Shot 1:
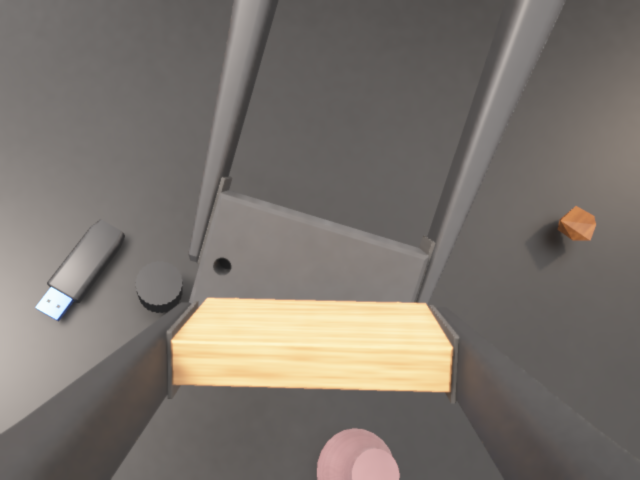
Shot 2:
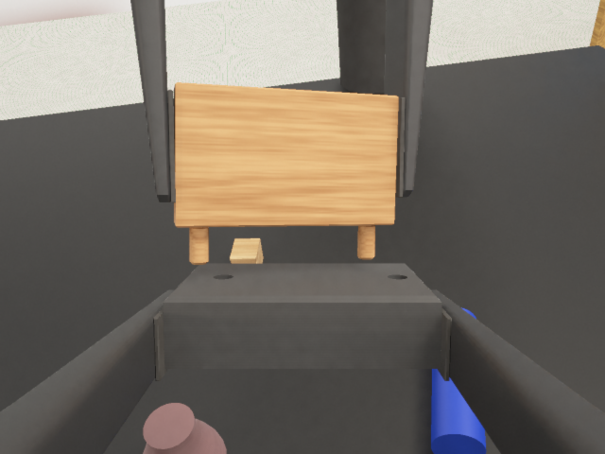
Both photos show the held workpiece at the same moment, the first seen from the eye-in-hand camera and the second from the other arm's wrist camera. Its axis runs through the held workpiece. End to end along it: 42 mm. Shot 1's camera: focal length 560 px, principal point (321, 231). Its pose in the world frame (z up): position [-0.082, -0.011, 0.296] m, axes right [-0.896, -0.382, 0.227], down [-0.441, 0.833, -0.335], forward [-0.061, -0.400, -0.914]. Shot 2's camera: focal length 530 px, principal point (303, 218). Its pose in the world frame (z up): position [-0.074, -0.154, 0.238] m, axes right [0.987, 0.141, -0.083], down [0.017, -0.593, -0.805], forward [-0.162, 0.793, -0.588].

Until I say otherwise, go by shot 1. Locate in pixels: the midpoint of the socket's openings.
(298, 289)

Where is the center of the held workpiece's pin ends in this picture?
(316, 307)

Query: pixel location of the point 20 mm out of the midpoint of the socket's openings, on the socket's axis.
(295, 307)

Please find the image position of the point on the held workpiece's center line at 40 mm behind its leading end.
(311, 362)

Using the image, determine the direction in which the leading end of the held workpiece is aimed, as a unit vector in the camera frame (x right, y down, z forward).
[0.02, -0.14, 0.99]

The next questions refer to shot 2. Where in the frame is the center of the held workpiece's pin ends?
(286, 261)

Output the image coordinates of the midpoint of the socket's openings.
(310, 277)

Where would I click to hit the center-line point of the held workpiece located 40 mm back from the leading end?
(288, 101)

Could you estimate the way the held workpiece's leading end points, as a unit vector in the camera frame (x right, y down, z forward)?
[-0.02, 1.00, 0.09]

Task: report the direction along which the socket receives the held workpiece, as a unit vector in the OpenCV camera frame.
[0.00, 0.99, 0.12]

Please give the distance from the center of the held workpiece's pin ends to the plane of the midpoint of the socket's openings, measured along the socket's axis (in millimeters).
3.5 mm

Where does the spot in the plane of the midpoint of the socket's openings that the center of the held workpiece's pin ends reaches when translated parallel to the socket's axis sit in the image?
(286, 274)

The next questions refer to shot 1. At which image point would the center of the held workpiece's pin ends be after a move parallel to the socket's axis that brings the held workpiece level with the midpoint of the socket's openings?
(316, 304)

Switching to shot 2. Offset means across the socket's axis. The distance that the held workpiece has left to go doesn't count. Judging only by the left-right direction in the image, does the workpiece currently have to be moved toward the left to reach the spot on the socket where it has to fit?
No

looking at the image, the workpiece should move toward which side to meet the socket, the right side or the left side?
the right side

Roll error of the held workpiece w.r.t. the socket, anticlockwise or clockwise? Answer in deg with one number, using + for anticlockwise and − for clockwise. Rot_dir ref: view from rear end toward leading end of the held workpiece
15.9

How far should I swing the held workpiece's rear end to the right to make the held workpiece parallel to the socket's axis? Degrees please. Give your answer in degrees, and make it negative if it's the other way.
-1.1

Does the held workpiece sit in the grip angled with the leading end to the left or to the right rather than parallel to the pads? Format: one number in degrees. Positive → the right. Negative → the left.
-1.4

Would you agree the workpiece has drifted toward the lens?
No

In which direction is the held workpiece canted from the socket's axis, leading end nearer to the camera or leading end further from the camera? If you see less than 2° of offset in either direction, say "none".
none

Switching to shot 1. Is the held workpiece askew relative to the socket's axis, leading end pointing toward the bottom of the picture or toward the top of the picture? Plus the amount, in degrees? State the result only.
up, 1.1°
